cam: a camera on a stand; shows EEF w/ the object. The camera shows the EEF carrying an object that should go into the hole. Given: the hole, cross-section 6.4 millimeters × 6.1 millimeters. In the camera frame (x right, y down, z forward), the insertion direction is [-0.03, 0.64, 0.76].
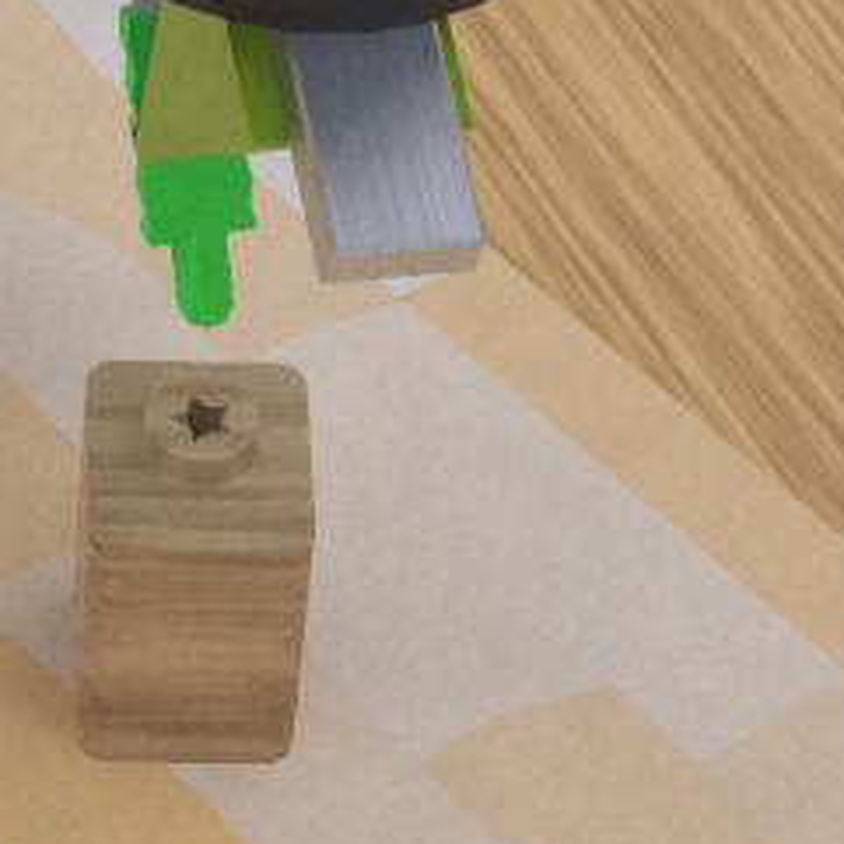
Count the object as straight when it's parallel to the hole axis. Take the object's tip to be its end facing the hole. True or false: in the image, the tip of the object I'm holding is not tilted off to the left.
True
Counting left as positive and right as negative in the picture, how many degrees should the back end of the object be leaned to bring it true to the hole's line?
-9.7°
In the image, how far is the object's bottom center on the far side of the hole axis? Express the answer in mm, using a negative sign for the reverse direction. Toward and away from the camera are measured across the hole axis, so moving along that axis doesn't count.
+1
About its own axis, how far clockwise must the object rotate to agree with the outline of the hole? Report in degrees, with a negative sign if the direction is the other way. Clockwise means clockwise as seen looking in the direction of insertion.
+11.2
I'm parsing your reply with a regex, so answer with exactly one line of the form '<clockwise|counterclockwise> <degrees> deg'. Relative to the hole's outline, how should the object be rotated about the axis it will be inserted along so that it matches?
clockwise 11.2 deg
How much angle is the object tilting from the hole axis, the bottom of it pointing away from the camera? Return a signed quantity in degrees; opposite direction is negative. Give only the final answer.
-18.8
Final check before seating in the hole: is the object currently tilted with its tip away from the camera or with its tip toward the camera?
It is tilted with its tip 18.8° toward the camera.
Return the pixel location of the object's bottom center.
(208, 322)
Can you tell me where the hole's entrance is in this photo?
(203, 418)
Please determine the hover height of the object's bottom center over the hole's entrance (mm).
12
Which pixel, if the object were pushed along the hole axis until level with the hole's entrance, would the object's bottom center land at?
(201, 409)
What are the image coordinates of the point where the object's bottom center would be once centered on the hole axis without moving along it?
(210, 331)
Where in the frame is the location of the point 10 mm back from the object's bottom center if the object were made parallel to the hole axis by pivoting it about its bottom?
(214, 249)
